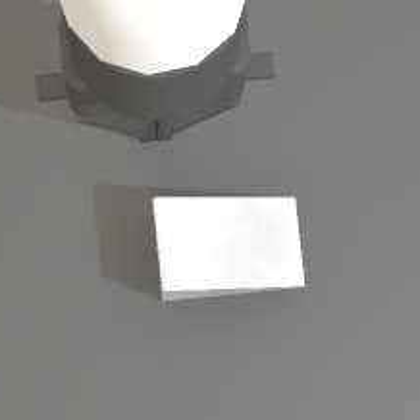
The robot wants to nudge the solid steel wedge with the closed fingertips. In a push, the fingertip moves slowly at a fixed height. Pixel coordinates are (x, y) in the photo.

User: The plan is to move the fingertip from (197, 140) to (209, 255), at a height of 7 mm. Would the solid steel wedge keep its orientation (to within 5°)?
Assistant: Yes.

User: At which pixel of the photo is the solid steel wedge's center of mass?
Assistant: (209, 247)
